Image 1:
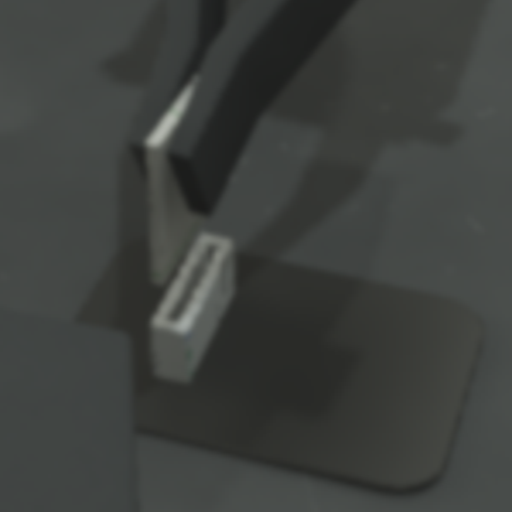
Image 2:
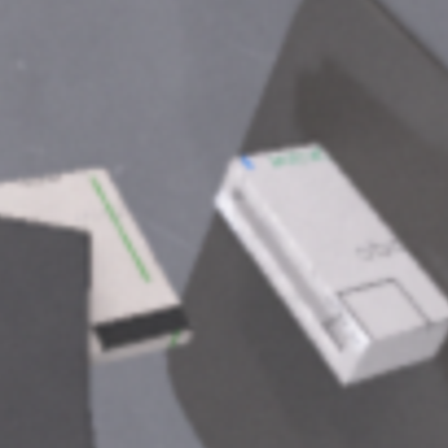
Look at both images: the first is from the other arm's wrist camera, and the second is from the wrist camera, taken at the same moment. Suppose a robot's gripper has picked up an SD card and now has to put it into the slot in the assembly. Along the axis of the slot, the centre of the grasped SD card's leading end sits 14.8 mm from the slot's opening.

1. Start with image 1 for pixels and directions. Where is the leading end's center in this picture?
[183, 244]
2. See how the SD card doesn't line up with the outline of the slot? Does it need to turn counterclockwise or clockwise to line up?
counterclockwise
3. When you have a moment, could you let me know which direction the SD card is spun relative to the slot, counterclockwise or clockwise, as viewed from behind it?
Clockwise
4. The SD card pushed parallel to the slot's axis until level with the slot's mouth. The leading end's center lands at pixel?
[184, 303]
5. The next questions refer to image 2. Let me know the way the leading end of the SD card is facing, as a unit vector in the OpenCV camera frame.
[0.83, -0.06, 0.55]
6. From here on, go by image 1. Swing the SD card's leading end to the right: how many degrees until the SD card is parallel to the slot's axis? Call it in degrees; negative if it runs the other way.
0
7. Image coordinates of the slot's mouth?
[194, 280]
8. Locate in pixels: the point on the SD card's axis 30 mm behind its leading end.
[180, 115]
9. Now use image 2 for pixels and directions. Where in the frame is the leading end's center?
[144, 250]
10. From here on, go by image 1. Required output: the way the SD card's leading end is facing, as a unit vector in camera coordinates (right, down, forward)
[-0.01, 0.77, 0.64]
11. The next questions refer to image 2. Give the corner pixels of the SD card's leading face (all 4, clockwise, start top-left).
[105, 168], [195, 329], [189, 341], [100, 180]
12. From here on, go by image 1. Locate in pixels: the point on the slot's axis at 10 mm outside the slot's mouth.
[193, 241]
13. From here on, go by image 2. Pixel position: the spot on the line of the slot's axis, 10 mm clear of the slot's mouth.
[211, 283]
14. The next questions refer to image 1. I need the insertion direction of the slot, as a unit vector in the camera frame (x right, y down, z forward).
[-0.01, 0.78, 0.62]
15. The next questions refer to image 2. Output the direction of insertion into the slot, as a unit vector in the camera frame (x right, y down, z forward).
[0.82, -0.06, 0.57]
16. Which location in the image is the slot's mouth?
[283, 266]
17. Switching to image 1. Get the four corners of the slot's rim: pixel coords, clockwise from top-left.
[208, 241], [220, 244], [179, 321], [166, 318]
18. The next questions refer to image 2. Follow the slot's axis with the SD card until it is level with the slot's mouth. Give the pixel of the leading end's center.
[251, 227]
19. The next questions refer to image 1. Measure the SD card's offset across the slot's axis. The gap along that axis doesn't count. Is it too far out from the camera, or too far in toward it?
Too far in toward the camera, 7 mm.
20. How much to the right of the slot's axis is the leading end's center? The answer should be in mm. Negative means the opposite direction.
-2
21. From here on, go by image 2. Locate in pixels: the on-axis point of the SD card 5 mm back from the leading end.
[105, 258]
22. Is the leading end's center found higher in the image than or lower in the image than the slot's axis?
Higher
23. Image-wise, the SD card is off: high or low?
High
